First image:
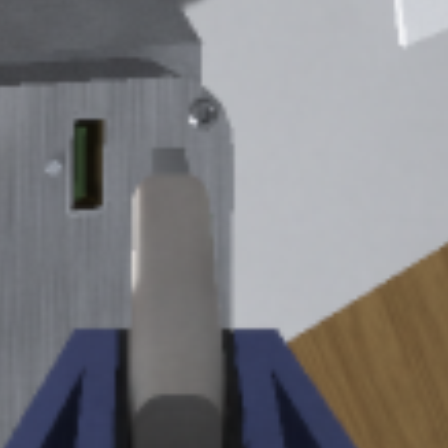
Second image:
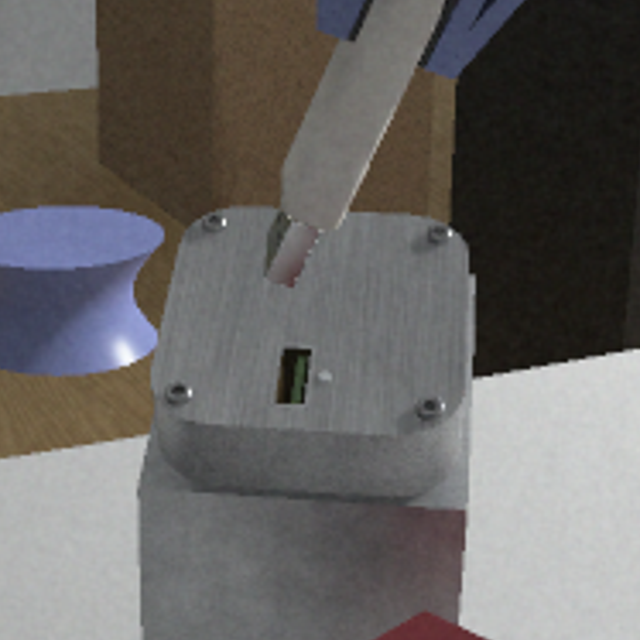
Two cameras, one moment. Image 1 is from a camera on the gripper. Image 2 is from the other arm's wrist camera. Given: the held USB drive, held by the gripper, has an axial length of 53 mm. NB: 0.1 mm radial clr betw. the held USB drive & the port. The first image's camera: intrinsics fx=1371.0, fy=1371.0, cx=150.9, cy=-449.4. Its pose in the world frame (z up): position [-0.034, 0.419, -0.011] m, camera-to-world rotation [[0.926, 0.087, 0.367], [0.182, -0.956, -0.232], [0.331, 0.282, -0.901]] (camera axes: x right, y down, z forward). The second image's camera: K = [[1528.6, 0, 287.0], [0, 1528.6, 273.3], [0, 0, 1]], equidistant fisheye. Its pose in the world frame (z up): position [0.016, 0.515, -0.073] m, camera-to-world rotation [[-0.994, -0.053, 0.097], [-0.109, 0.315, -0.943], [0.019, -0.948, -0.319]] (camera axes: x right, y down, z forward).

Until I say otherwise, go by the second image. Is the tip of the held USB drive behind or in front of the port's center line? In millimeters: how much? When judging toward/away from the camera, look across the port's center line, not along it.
In front, 3 mm

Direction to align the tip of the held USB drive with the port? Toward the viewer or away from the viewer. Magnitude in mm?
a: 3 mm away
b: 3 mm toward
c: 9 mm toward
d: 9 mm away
a

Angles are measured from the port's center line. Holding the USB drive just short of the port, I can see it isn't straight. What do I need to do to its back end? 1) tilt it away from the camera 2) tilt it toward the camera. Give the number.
2

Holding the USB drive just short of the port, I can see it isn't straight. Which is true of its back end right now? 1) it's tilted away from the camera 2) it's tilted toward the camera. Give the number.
1

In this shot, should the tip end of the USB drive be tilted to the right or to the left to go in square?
It should be tilted to the right.

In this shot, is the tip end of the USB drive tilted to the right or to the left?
It's tilted to the left.
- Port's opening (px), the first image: (87, 164)
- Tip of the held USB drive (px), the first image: (170, 194)
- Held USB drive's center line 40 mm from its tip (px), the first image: (175, 387)
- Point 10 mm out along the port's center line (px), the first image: (111, 182)
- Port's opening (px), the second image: (293, 375)
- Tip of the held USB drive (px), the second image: (279, 261)
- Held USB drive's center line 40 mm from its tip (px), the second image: (385, 34)
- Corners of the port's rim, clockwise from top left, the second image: (282, 347), (311, 349), (304, 405), (274, 403)
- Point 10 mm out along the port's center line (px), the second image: (291, 333)
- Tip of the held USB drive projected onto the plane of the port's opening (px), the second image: (285, 389)
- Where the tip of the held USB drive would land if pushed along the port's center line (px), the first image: (94, 140)
